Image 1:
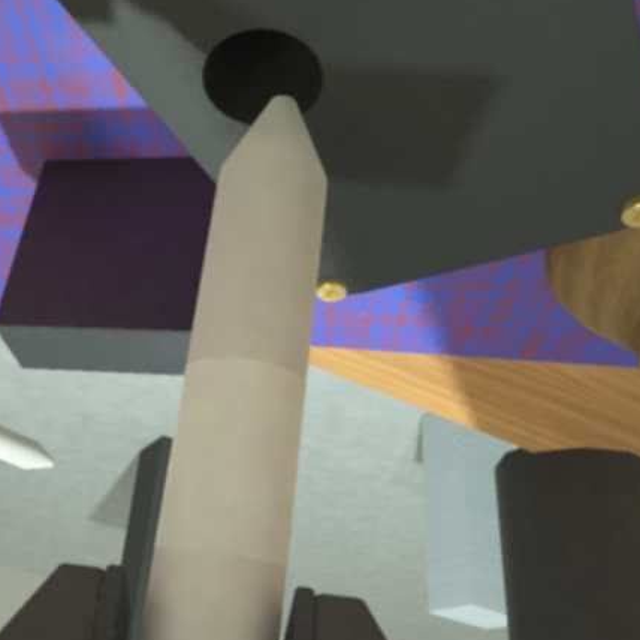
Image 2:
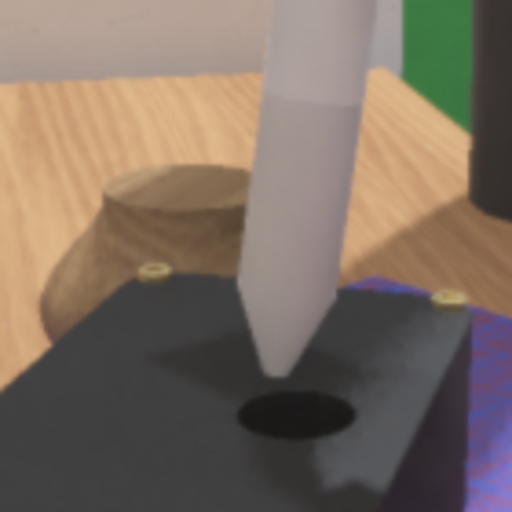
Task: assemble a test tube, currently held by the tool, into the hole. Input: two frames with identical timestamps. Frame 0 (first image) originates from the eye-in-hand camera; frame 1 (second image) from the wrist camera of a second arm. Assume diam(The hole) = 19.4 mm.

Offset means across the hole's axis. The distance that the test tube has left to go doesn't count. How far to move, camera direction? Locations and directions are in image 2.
2.0 mm toward the camera.
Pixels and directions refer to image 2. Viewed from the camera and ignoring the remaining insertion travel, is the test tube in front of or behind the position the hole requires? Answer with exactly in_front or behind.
behind
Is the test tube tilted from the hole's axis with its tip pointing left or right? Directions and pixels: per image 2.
Left
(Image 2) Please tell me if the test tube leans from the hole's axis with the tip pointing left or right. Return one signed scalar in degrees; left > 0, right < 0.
+8
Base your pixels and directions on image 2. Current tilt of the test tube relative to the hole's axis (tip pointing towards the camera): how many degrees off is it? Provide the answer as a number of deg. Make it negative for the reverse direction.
+4
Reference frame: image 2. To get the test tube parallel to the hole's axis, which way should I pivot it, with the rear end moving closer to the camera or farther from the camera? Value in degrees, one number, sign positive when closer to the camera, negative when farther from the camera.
+4
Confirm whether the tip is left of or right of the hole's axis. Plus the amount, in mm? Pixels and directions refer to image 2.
3.3 mm left
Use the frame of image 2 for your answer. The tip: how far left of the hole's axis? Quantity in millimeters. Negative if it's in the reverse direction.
+3.3
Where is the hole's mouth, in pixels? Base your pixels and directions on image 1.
(261, 80)
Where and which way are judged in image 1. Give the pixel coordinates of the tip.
(283, 104)
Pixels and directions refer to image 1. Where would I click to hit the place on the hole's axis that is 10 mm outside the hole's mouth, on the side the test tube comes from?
(256, 124)
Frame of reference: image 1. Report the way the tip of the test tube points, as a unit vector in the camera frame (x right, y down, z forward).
[0.17, -0.90, 0.39]
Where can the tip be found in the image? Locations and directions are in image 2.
(276, 372)
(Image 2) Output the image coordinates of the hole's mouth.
(296, 414)
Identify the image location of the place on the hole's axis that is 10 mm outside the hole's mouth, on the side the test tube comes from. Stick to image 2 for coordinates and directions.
(296, 357)
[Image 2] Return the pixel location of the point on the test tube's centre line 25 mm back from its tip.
(295, 223)
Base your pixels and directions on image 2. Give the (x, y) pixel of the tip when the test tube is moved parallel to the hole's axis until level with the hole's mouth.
(276, 409)
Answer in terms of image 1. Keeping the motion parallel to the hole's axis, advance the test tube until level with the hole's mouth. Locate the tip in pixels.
(285, 76)
